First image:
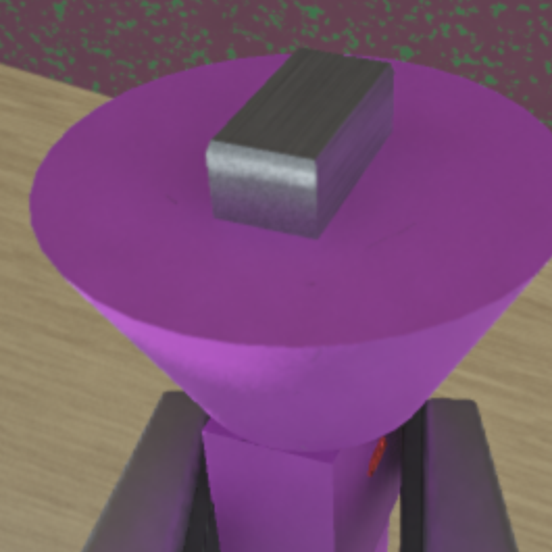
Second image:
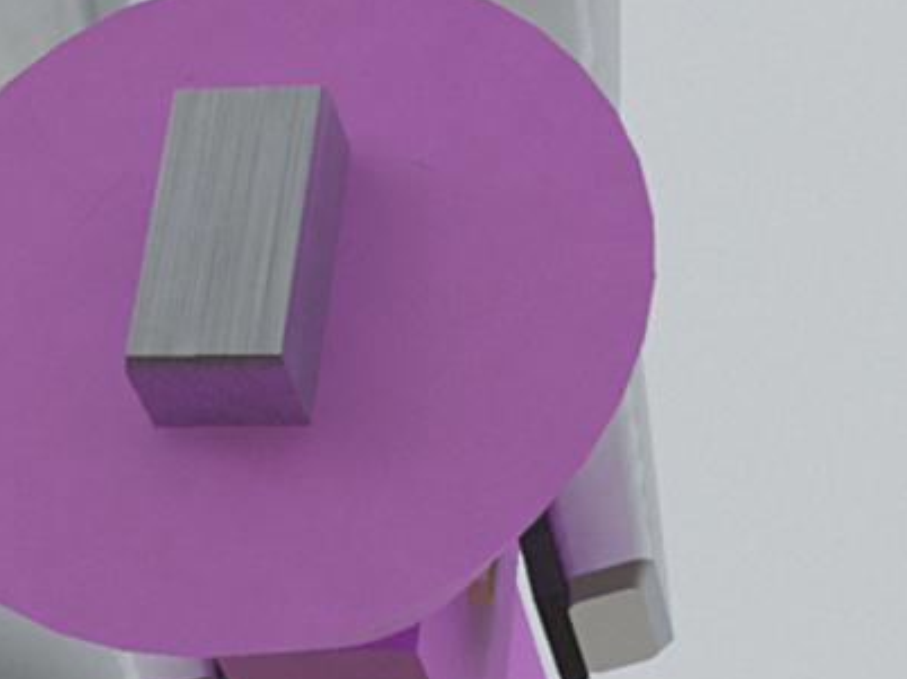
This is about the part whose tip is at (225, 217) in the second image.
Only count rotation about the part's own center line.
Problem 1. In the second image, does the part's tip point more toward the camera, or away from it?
Toward
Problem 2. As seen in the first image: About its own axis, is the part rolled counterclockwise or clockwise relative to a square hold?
Clockwise
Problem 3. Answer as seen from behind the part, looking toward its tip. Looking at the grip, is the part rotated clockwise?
No
